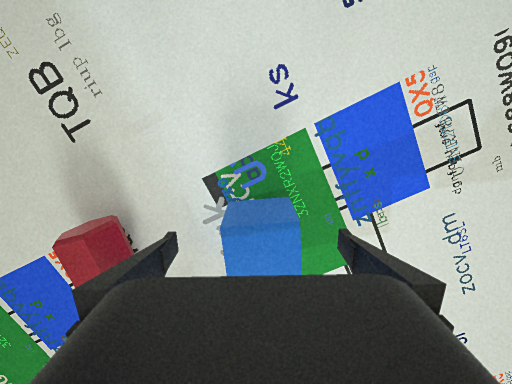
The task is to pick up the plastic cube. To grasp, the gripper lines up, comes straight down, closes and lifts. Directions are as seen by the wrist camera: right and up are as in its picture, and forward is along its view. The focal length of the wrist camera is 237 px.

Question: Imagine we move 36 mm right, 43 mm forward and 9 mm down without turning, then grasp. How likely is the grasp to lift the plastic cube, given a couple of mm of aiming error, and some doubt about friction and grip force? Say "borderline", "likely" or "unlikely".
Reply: unlikely

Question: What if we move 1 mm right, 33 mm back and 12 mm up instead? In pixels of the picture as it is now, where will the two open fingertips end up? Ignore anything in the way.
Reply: [156, 229] and [366, 225]

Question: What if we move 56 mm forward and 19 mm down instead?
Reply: [200, 250] and [314, 248]
